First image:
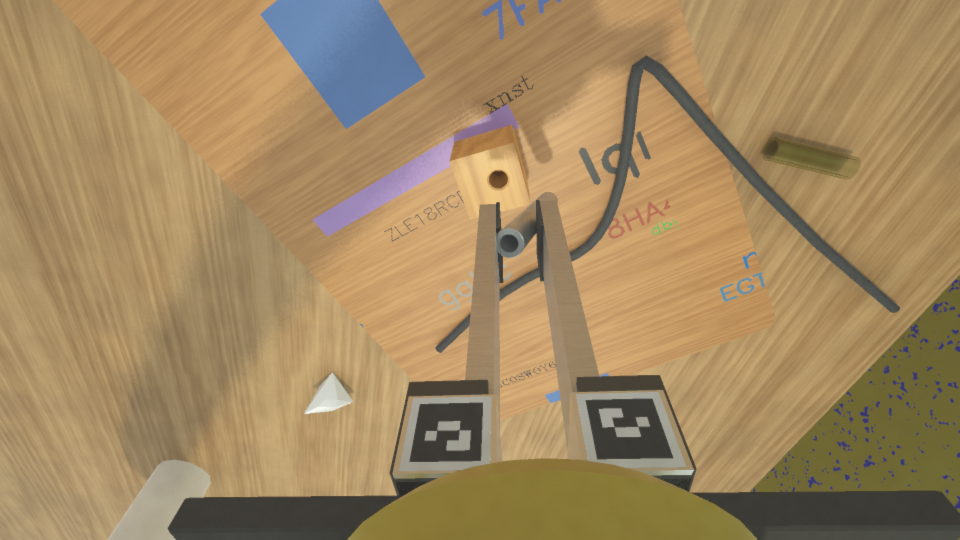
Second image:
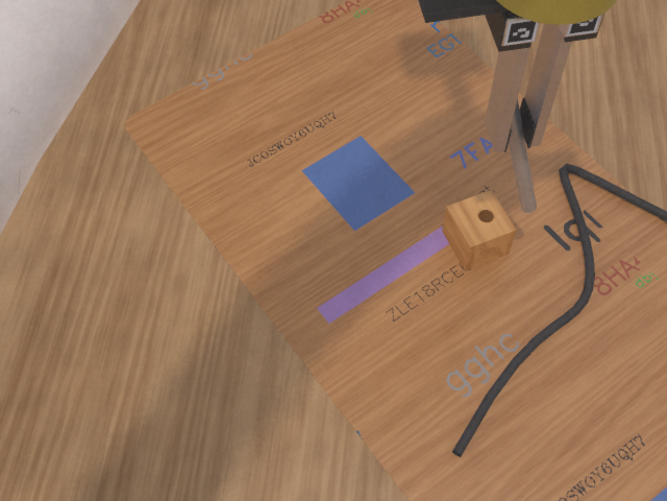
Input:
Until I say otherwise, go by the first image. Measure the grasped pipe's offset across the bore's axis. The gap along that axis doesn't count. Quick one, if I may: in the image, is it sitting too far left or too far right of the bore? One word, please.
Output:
right
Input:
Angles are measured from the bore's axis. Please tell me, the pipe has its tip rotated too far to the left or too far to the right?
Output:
Too far to the right.
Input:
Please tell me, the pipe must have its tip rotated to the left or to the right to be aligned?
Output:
To the left.
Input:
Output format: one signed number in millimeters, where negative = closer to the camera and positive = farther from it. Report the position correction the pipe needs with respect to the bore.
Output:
-8.9
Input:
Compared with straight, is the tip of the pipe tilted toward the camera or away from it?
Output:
The tip is tilted 18° away from the camera.
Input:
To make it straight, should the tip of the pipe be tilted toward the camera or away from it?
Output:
The tip should be tilted 18° toward the camera.
